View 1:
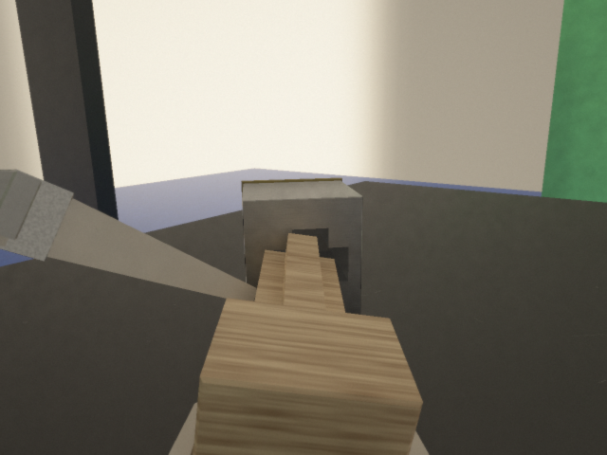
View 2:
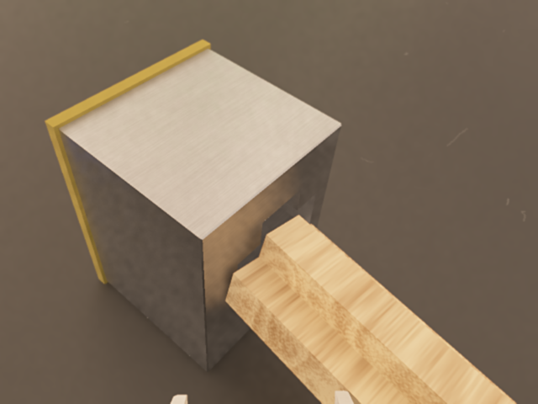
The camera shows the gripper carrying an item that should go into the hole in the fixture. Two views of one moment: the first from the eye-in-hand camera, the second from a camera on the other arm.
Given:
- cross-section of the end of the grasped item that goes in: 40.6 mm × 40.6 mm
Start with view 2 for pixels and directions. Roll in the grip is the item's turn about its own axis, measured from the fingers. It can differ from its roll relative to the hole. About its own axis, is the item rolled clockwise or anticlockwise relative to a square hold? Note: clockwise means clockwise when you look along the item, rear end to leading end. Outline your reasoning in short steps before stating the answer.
Across its leading end, its midline runs from x=229, y=287 to x=305, y=237
Square in the fingers, that would run from x=228, y=292 to x=307, y=232
So it's rolled about 9° clockwise
Final answer: Clockwise
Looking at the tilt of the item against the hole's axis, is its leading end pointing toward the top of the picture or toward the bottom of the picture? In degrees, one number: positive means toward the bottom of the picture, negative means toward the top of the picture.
-7
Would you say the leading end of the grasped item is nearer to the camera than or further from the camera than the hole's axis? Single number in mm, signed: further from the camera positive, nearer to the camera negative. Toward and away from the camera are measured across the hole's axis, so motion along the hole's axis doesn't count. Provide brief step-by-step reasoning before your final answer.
View 2: leading end at x=269, y=260, hole at x=276, y=244
View 1: leading end at x=297, y=267, hole at x=310, y=265
Let g be the gap along the axis, d the offset away from view 2's camera, and s the offset downward in view 2
s ≈ 6.7 mm
In view 2 it looks 1.5 mm out along the axis: 0.95 g + 0.32 d - 0.01 s = 1.5
In view 1 it looks -2.1 mm out along the axis: 0.35 g + 0.92 d + 0.17 s = -2.1
Solving: g = 3.3 mm, d = -4.8 mm
Final answer: -4.8
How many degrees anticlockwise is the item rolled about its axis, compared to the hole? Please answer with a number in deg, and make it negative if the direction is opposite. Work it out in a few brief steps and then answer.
Across its leading end, its midline runs from x=229, y=287 to x=305, y=237
Matched to the hole, that would run from x=228, y=292 to x=307, y=232
So it's rolled about 9° clockwise
Final answer: -9
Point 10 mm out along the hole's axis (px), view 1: x=313, y=271
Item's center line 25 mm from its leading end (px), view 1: x=297, y=285
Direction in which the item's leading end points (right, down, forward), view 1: [-0.01, -0.30, 0.95]
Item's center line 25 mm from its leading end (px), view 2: x=318, y=307
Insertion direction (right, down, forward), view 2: [-0.76, -0.52, 0.38]
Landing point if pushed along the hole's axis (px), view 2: x=263, y=256
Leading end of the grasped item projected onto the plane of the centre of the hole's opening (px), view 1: x=297, y=265
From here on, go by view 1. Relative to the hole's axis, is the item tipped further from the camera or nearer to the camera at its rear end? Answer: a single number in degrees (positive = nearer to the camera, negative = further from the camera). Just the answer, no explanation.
-1
